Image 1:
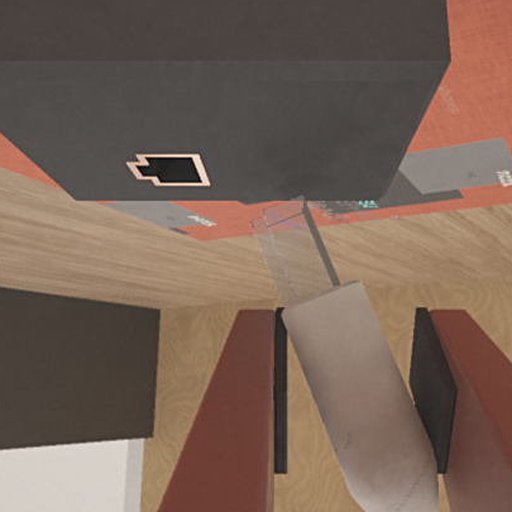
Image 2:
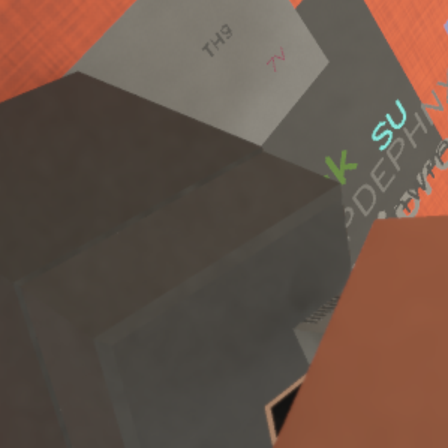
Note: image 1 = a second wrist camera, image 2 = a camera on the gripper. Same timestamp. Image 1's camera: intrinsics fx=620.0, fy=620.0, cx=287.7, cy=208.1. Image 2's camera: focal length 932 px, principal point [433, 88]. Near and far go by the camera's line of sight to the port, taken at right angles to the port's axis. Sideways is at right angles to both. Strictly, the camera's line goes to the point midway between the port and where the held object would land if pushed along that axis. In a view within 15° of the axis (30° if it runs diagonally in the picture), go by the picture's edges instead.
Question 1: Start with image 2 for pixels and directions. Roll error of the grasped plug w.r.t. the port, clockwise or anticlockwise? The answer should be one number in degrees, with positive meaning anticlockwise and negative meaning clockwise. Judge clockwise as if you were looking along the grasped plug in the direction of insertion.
1.7
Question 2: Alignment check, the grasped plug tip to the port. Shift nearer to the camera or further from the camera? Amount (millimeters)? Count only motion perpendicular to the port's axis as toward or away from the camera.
Further, 11.6 mm
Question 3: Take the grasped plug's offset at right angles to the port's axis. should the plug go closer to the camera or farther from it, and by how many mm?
farther from the camera, 11.6 mm
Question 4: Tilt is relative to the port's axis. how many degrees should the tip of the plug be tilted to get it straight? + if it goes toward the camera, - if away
+18.1°
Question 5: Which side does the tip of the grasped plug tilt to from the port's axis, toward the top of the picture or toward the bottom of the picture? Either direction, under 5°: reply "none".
Down
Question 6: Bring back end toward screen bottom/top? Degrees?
Toward screen bottom, 11.9°
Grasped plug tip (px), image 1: [283, 211]
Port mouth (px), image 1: [175, 170]
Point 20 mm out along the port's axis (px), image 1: [168, 299]
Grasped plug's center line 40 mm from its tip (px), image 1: [386, 463]
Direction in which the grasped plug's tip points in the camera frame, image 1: [-0.37, -0.89, 0.26]
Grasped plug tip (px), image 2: [325, 326]
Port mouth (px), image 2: [299, 401]
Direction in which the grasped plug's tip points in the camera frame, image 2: [-0.68, 0.11, 0.72]
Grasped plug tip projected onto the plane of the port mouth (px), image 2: [303, 313]
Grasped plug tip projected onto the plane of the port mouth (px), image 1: [283, 179]
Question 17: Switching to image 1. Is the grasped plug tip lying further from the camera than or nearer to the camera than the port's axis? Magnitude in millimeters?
Further, 2.3 mm
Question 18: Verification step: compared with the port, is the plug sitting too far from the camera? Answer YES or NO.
YES
